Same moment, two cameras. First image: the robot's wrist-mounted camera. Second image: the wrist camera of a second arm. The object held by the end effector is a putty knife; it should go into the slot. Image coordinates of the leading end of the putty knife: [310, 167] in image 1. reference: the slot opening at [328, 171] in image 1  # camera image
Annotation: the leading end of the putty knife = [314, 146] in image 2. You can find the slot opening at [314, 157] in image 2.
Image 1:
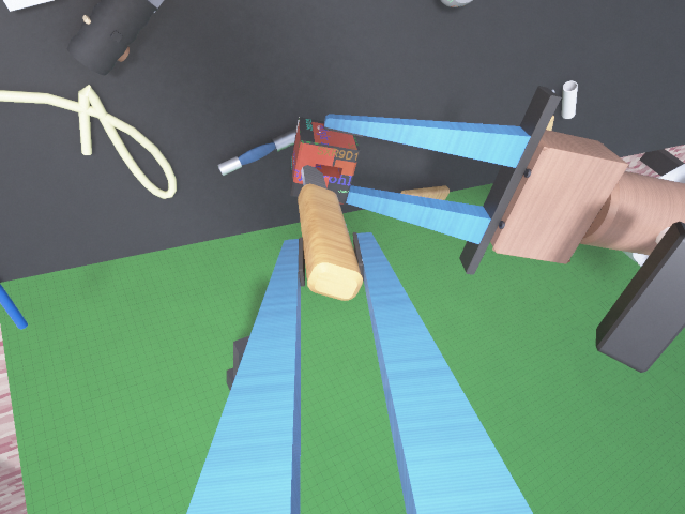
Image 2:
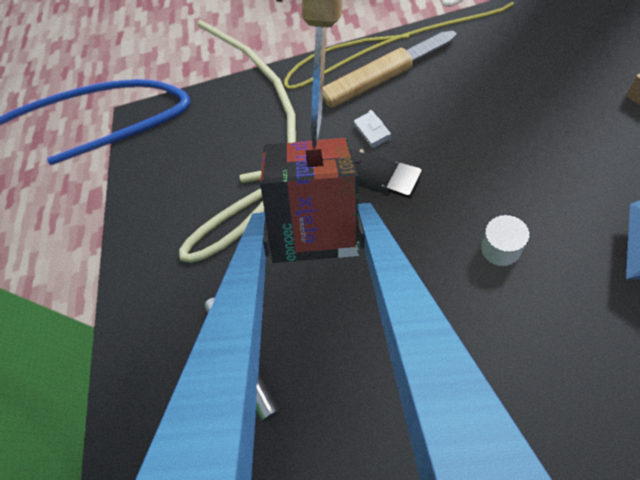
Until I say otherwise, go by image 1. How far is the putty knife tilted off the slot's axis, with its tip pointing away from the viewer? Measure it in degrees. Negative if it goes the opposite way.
+7
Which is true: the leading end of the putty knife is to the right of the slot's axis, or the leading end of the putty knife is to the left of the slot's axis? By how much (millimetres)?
8.3 mm left
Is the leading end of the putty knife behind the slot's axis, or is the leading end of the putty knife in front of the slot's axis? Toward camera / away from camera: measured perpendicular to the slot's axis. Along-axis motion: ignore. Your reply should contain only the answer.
In front
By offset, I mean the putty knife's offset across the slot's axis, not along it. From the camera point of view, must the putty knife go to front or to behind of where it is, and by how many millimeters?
To behind, 3.5 mm
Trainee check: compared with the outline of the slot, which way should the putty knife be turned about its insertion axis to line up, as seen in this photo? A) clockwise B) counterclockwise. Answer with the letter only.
B
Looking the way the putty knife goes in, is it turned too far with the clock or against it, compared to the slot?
With it
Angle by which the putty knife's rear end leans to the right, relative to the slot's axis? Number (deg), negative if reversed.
+2
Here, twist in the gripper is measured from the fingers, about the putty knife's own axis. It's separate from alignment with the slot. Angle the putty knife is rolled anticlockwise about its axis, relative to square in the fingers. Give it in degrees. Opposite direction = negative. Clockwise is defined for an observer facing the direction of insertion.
-27
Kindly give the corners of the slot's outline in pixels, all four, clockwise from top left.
[315, 163], [342, 168], [340, 178], [313, 173]
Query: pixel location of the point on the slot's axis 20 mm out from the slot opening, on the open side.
[331, 190]
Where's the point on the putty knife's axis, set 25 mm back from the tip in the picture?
[314, 185]
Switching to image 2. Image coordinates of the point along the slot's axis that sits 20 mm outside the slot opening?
[309, 98]
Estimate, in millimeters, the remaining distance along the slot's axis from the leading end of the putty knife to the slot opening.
0.2 mm
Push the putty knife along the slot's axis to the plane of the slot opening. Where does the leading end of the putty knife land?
[314, 147]
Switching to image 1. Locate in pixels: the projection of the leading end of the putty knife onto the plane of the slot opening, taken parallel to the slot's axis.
[310, 166]
